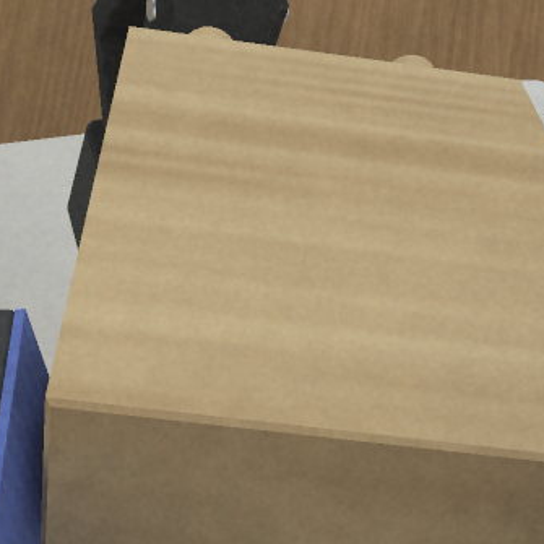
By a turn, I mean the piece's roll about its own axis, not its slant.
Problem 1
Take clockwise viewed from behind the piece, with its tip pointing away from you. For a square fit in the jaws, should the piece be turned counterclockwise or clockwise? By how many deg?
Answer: Counterclockwise, 14°
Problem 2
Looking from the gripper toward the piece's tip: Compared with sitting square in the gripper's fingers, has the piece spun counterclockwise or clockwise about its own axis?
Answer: Clockwise
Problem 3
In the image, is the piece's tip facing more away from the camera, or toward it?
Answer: Away
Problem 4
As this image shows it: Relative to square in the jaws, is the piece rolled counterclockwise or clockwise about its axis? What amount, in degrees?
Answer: Clockwise, 14°
